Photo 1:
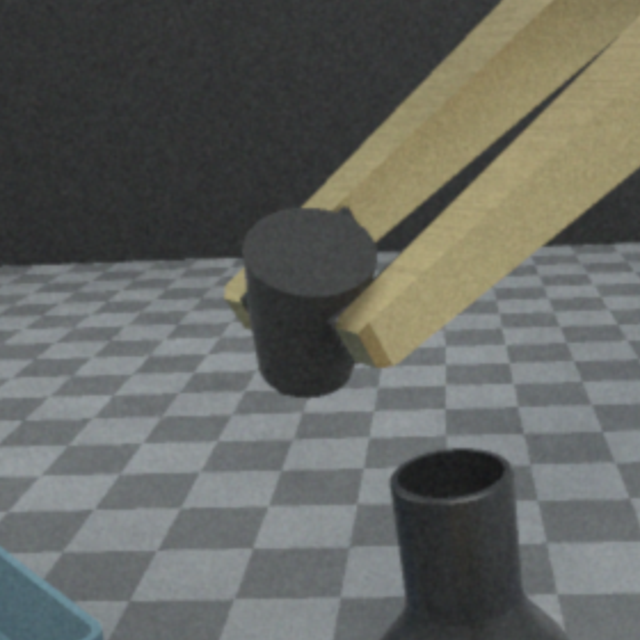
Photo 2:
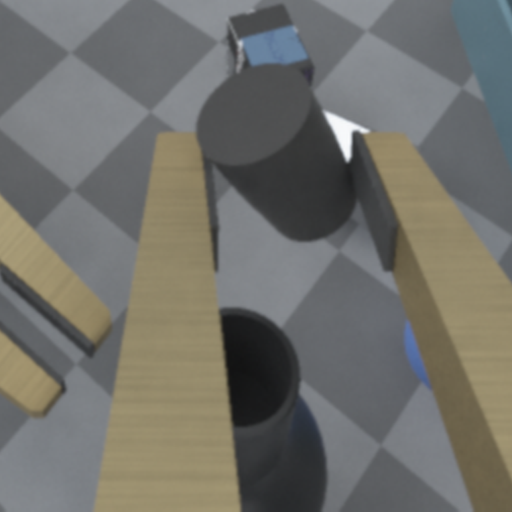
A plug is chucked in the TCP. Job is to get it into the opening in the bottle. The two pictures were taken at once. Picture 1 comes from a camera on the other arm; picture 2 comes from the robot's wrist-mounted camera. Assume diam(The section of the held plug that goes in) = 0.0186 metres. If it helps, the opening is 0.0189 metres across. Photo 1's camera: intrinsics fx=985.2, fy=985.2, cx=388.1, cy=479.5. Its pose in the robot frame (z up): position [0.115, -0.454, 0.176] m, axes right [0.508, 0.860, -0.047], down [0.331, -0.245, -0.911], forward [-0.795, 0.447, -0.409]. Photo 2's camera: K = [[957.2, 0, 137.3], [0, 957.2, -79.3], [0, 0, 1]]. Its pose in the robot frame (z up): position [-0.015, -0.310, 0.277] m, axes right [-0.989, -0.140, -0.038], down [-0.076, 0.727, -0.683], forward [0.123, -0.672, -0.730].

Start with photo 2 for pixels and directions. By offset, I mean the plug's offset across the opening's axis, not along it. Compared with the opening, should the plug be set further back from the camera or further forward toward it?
Further forward
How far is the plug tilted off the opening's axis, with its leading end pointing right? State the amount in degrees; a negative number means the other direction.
30
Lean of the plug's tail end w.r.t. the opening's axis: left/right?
left
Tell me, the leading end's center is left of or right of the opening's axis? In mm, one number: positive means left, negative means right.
-7
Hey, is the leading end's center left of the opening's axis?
no
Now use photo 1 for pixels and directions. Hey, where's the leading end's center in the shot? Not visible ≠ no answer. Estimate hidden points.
x=305, y=362
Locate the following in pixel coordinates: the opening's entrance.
x=450, y=473
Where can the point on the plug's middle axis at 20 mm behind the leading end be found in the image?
x=309, y=269
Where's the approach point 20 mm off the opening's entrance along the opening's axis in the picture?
x=439, y=365
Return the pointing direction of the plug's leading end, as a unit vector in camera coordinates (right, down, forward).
[-0.10, 0.60, 0.79]
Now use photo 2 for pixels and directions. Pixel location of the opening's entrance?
x=236, y=368
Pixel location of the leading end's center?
x=313, y=199
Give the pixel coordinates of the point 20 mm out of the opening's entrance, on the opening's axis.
x=244, y=314
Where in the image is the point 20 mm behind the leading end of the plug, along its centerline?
x=262, y=126
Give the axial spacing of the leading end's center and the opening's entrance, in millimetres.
24 mm
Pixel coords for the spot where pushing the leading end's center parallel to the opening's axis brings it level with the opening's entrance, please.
x=298, y=269
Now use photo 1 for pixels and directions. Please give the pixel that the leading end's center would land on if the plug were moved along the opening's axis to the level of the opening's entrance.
x=327, y=490
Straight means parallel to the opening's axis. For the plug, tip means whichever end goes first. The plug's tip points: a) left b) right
a
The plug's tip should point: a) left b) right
b
